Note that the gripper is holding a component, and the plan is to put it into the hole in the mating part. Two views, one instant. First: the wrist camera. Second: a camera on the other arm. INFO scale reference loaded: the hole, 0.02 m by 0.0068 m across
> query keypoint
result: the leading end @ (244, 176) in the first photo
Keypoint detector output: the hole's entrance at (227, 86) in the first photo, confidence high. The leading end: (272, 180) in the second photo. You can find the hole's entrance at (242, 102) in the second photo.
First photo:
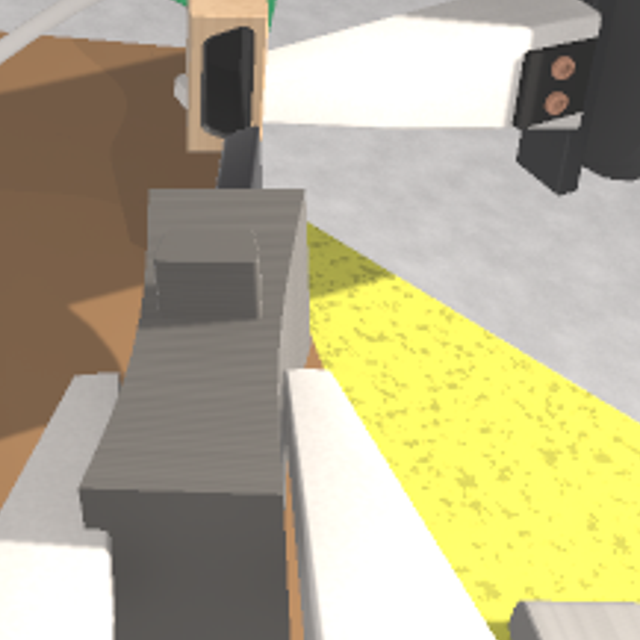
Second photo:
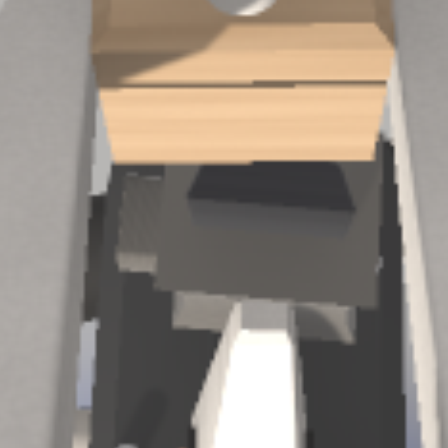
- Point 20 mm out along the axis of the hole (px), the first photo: (231, 156)
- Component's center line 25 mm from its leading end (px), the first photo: (230, 283)
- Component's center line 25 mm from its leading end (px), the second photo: (270, 213)
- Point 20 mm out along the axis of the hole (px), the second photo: (243, 160)
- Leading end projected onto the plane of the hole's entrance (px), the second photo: (274, 123)
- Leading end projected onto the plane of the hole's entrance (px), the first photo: (239, 103)
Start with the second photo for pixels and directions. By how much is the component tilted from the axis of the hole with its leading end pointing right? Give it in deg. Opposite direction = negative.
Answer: 0
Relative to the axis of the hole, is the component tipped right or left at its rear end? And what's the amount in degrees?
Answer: 0 deg
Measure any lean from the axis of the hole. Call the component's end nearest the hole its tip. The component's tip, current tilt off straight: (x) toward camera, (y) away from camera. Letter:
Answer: x
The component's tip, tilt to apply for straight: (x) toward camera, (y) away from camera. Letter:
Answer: y
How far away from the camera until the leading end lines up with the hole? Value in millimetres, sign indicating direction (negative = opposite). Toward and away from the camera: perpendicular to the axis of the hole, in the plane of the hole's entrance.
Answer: +2.0
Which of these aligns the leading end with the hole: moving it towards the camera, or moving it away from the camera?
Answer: Away
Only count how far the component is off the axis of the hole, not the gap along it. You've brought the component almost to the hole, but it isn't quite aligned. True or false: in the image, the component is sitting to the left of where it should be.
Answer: False
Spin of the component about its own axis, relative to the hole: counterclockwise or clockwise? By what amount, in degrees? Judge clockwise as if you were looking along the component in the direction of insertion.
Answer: Counterclockwise, 5 deg
